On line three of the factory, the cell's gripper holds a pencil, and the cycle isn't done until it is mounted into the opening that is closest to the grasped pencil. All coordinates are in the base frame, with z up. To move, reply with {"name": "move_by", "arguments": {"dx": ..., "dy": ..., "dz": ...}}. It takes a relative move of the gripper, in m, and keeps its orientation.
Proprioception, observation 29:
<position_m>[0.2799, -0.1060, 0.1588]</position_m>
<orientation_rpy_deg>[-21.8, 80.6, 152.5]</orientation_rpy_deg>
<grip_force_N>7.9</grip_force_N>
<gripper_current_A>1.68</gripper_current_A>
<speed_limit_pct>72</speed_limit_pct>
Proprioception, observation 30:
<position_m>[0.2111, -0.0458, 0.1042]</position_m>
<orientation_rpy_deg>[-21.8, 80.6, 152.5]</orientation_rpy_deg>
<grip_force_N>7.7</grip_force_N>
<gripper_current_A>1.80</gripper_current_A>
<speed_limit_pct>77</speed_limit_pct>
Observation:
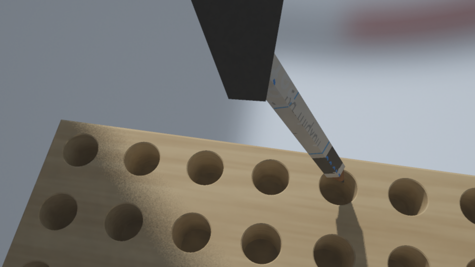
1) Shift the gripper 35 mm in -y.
{"name": "move_by", "arguments": {"dx": 0.0000, "dy": -0.0350, "dz": 0.0000}}
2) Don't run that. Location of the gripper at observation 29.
[0.2799, -0.1060, 0.1588]
